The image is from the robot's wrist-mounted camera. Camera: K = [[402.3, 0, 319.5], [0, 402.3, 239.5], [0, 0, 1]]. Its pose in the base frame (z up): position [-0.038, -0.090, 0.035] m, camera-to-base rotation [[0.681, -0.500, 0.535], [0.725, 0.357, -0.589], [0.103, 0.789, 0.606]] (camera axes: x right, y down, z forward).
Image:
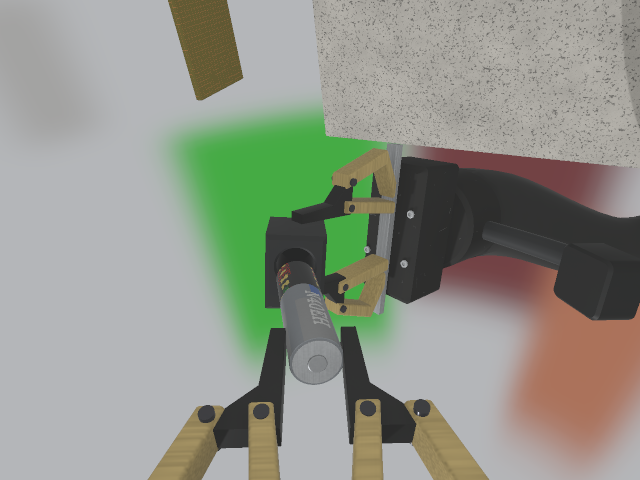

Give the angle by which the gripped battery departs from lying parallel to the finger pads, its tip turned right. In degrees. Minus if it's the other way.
-8
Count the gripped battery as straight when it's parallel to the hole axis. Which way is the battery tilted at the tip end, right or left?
Left
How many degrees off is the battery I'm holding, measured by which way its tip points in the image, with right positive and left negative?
-7°
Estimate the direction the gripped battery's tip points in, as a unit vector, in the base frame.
[0.55, -0.78, 0.28]
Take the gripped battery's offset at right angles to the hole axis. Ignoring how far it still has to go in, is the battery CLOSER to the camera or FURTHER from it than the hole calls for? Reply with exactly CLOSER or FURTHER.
FURTHER
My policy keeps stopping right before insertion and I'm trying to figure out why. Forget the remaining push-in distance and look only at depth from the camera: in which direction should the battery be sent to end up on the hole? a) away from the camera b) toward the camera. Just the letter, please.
b
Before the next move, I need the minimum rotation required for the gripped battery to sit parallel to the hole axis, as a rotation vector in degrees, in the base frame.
[-3, 0, 6]
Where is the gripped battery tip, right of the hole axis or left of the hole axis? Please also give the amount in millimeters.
0.3 mm right
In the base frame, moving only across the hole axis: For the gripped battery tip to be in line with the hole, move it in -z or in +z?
-z
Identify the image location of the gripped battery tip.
(295, 278)
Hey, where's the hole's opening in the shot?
(295, 266)
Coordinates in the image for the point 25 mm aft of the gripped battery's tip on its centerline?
(302, 303)
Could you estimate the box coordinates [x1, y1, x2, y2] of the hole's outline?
[276, 248, 314, 284]
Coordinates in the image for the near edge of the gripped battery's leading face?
(296, 260)
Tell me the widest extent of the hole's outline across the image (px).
38
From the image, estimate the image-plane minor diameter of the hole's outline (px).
35
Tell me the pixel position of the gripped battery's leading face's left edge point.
(276, 278)
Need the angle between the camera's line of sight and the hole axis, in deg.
23
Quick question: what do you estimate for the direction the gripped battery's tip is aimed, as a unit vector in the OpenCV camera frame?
[-0.16, -0.33, 0.93]
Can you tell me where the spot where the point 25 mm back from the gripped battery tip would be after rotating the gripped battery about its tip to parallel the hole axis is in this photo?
(294, 303)
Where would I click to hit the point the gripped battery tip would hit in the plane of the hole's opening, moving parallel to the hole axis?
(295, 272)
